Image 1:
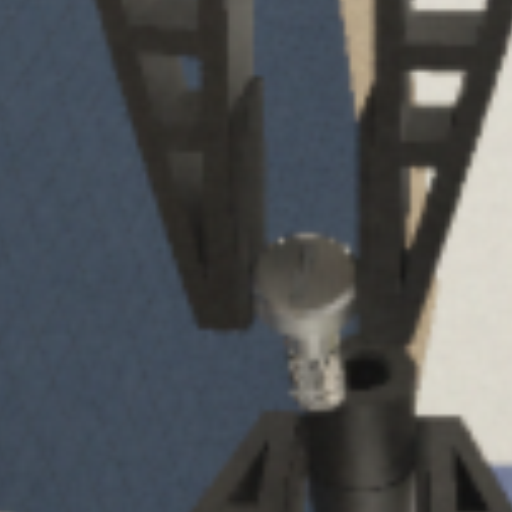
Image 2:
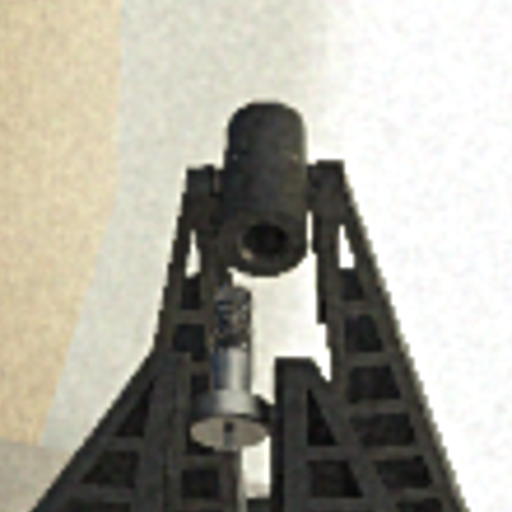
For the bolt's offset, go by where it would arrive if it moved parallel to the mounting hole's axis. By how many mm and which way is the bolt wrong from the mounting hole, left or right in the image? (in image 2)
4 mm left
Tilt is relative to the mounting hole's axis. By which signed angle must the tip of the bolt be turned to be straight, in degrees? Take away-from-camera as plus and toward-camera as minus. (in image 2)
+15°
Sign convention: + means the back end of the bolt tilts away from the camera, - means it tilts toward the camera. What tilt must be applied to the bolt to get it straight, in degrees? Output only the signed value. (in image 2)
-15
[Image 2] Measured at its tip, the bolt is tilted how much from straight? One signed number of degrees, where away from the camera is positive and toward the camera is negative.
-15°
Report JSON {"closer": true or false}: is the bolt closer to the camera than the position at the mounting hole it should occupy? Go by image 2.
{"closer": false}
